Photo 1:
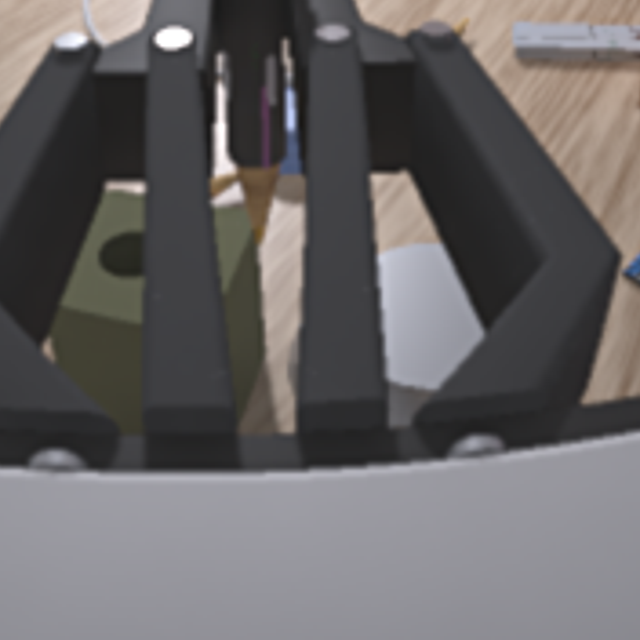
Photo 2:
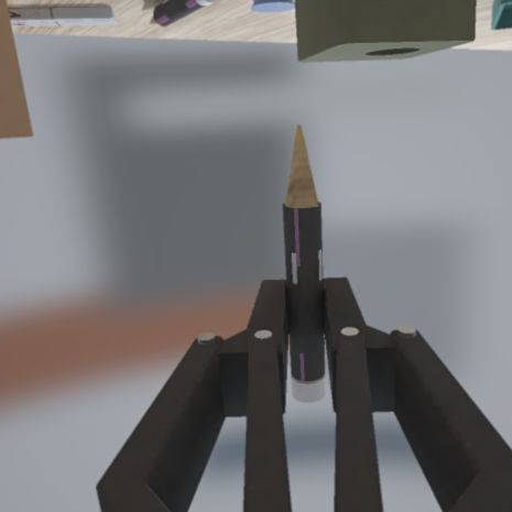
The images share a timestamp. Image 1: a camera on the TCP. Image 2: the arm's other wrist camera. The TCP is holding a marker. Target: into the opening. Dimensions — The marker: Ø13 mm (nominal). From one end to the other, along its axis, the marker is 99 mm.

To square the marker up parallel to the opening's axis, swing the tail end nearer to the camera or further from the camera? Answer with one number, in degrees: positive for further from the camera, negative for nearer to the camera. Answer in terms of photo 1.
-2.9
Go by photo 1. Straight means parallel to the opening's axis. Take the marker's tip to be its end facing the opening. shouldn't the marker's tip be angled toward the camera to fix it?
no
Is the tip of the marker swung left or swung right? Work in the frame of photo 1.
It's swung left.
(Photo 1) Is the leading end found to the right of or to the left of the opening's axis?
Right
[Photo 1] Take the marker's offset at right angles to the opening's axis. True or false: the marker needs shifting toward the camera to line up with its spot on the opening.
False
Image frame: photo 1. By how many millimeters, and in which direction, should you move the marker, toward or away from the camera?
25.5 mm away from the camera
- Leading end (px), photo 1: (260, 244)
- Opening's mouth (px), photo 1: (132, 253)
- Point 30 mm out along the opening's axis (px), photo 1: (117, 164)
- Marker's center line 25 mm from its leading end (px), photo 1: (257, 153)
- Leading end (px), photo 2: (299, 125)
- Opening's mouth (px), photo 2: (392, 51)
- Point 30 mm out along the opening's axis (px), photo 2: (393, 141)
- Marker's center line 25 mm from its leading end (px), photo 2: (301, 203)
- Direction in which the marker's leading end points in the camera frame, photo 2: [-0.04, -0.94, -0.33]
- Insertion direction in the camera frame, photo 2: [-0.06, -0.96, -0.28]
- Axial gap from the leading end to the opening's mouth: 22.0 mm
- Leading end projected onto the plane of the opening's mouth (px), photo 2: (294, 50)
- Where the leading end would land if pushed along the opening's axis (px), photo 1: (264, 309)
